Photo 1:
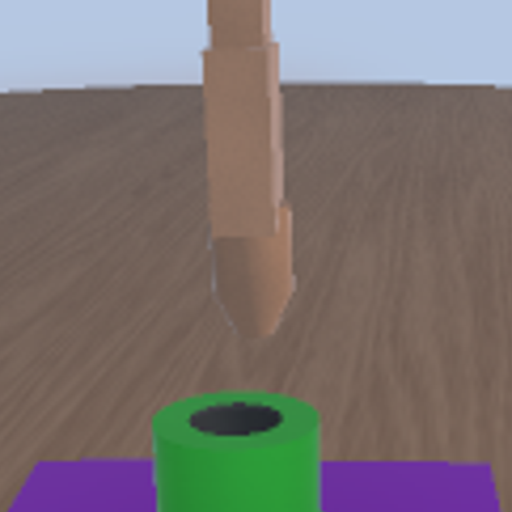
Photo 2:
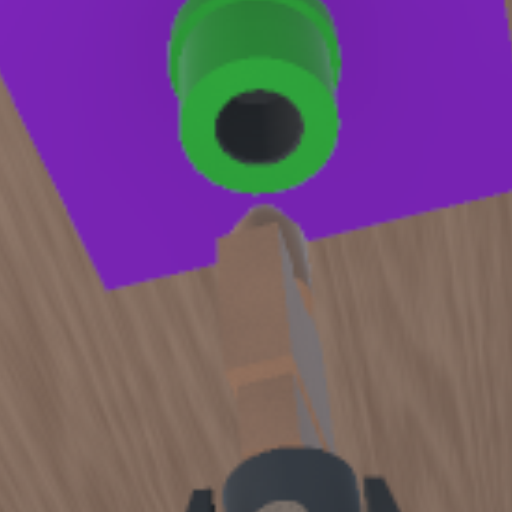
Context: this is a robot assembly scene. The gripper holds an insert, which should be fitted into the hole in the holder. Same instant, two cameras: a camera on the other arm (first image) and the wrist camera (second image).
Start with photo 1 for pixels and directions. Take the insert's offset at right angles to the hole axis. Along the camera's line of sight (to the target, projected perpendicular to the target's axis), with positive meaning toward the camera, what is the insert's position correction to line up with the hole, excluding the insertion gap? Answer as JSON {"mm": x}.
{"mm": 10}
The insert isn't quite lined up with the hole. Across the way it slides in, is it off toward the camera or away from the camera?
away
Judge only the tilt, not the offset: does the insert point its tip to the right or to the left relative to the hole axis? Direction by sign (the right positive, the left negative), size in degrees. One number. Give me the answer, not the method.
0.7
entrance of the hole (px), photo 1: [235, 418]
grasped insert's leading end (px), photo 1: [254, 332]
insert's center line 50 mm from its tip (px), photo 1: [241, 36]
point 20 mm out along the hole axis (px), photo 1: [231, 302]
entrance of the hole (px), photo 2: [259, 128]
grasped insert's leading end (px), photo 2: [263, 219]
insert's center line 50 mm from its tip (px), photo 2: [284, 432]
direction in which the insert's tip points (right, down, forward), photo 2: [-0.09, -0.71, 0.70]
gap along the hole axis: 12 mm
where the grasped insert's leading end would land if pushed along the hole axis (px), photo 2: [261, 179]
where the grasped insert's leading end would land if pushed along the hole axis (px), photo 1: [256, 397]
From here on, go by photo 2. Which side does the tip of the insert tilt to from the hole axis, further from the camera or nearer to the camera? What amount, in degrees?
nearer, 1.4°
